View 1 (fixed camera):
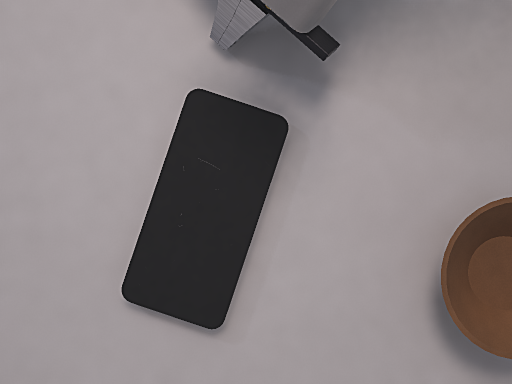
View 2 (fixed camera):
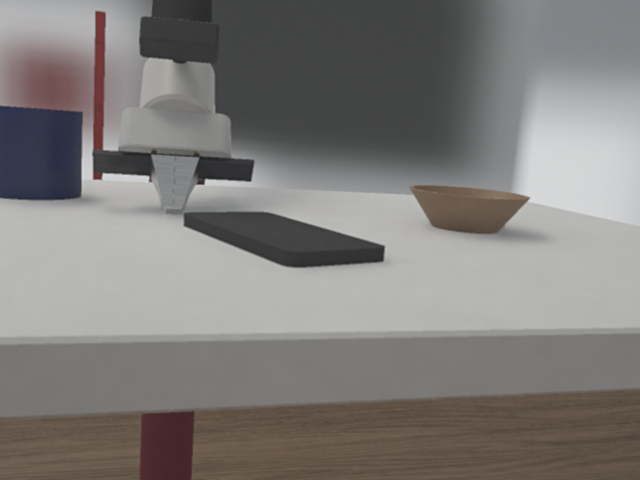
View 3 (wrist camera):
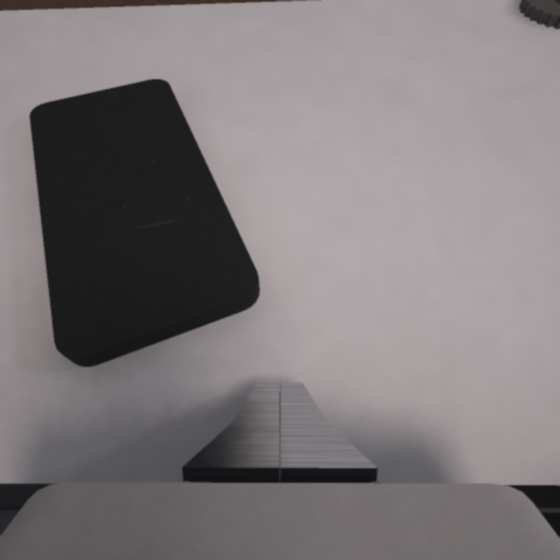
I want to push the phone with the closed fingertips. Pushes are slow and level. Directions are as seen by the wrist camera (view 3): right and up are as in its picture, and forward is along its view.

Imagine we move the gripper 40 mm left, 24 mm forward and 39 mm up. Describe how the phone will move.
It slides along with almost no turn.
